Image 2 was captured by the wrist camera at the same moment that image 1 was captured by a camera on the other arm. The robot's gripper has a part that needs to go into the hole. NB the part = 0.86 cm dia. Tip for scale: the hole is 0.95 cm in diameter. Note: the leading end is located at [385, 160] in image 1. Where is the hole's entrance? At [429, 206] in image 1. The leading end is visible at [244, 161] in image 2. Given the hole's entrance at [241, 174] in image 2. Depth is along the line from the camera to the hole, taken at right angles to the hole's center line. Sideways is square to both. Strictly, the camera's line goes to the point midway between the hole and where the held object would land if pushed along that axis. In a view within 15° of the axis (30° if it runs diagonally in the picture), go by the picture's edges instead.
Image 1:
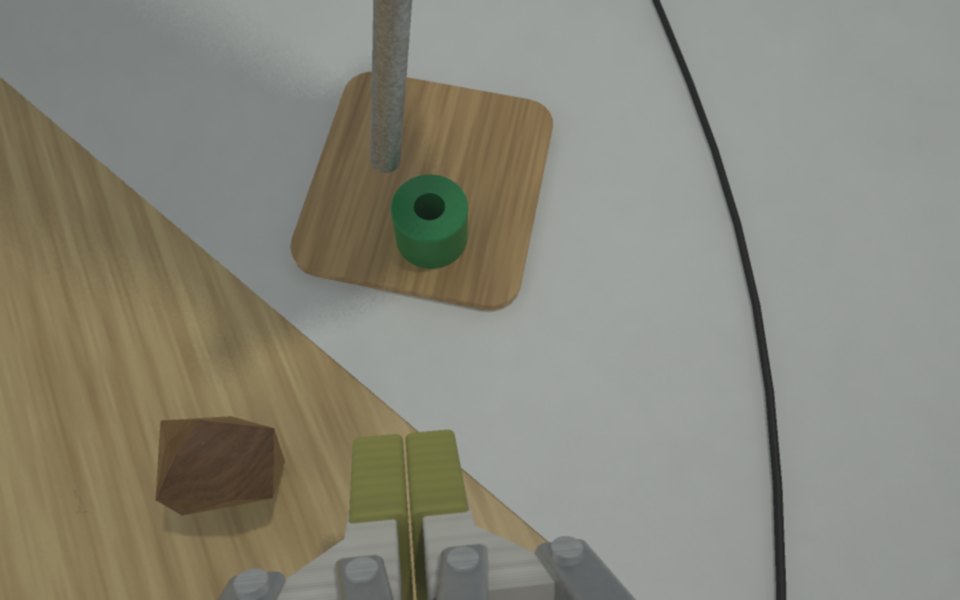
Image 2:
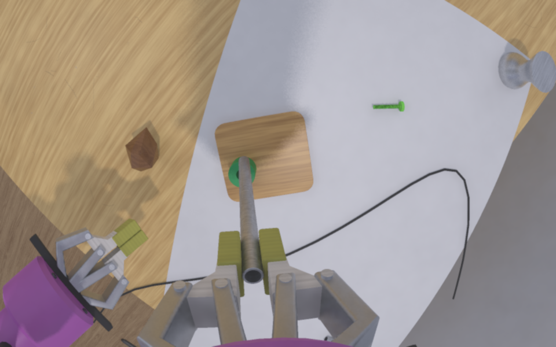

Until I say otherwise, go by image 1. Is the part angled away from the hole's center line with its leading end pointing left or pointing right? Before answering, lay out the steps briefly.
Leading end at [385, 160]
50 mm back along its center line: [391, 22]
If it were straight, that would be at [364, 34]
The difference has a component of 28.6 px right
At about 4.42 px/mm, that's 28.6 / 4.42 = 6.5 mm
Its rear end leans asin(6.5 / 50) = 7° that way, so its leading end points left
So: left
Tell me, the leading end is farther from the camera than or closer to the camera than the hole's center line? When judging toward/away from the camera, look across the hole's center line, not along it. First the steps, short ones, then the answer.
Image 1: leading end at [385, 160], hole at [429, 206]
Image 2: leading end at [244, 161], hole at [241, 174]
Let g be the gap along the axis, d the offset away from image 1's camera, and s the offset to the right in image 1
s ≈ -11.2 mm
In image 1 it looks 14.0 mm out along the axis: 0.51 g + 0.86 d + 0.04 s = 14.0
In image 2 it looks -11.2 mm out along the axis: 0.31 g - 0.74 d + 0.6 s = -11.2
Solving: g = 10.6 mm, d = 10.5 mm
So: farther
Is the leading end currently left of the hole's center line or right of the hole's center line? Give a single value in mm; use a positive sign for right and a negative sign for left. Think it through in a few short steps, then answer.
Leading end at [385, 160], hole at [429, 206]
Gap along the axis ≈ 10.6 mm
Pushed straight in, it lands at [388, 180]
Its miss has a component of 37.3 px left
Scale that way ≈ 3.33 px/mm
Offset = 37.3 / 3.33 = 11.2 mm
So: -11.2
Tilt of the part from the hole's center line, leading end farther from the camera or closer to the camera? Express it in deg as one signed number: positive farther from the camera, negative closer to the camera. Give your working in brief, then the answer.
Leading end at [385, 160]
50 mm back along its center line: [391, 22]
If it were straight, that would be at [364, 34]
The difference has a component of 11.0 px farther from the camera
At about 3.39 px/mm, that's 11.0 / 3.39 = 3.2 mm
Its rear end leans asin(3.2 / 50) = 4° that way, so its leading end points closer to the camera
So: -4
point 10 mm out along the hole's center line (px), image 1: [428, 188]
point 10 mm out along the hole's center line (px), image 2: [240, 178]
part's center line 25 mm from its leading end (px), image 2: [244, 172]
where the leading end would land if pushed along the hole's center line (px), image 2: [245, 157]
